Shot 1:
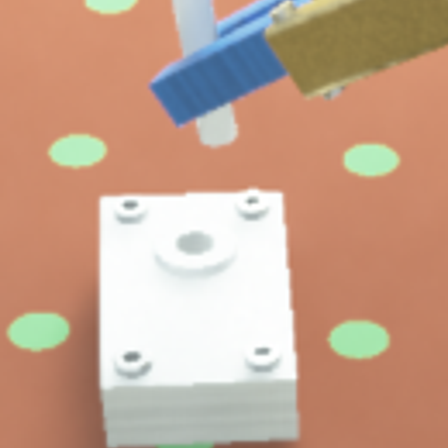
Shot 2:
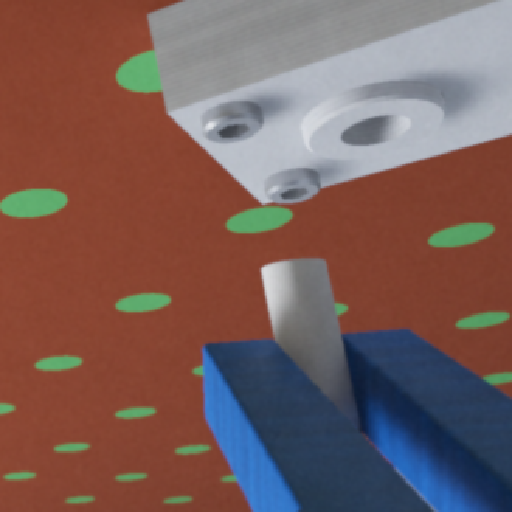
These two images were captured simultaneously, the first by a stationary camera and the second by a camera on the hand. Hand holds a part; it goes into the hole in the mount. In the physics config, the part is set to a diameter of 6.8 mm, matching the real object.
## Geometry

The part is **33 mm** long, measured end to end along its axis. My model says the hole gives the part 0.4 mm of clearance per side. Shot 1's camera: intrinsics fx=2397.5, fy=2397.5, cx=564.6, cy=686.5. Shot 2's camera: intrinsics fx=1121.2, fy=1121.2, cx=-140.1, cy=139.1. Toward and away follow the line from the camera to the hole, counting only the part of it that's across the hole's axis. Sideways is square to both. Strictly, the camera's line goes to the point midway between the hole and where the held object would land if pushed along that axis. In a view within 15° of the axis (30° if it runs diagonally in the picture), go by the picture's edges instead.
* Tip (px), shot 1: (218, 136)
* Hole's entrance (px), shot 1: (195, 243)
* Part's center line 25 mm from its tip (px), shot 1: (194, 11)
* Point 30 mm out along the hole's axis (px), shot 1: (184, 102)
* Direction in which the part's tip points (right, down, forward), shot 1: [0.07, 0.73, 0.68]
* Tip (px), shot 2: (293, 265)
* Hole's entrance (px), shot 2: (375, 130)
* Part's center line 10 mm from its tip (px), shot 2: (311, 355)
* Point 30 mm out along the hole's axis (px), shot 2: (450, 383)
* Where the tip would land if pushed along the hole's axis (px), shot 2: (263, 144)
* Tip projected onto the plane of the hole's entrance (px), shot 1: (223, 206)
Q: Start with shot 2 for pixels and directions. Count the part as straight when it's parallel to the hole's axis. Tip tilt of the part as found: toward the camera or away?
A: As found, the tip is tilted 7° toward the camera.
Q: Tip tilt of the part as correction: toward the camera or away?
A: As correction, the tip should be tilted 7° away from the camera.
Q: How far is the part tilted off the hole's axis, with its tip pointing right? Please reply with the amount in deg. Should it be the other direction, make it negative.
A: 2
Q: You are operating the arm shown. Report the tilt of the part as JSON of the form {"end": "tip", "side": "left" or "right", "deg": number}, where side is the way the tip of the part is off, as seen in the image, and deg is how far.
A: {"end": "tip", "side": "right", "deg": 2}
